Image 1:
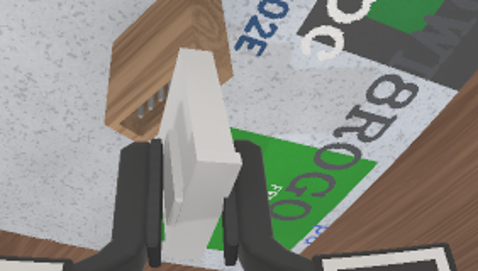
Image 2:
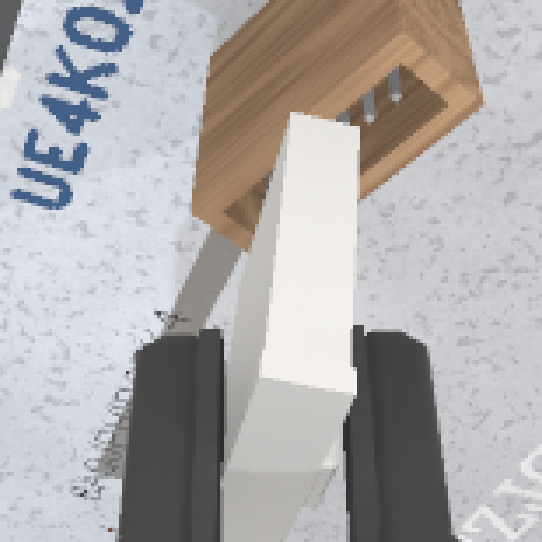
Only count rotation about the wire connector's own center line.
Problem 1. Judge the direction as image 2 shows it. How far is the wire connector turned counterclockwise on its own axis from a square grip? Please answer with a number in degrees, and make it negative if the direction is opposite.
-13.4
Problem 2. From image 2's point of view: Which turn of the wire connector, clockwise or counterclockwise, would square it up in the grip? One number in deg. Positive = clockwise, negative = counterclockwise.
-13.4
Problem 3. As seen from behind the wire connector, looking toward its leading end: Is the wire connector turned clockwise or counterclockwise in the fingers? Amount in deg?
clockwise, 13.4°
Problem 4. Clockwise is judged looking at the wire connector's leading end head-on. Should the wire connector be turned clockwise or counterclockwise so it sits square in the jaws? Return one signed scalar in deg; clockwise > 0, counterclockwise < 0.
13.4
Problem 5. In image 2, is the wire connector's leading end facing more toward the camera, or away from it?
away
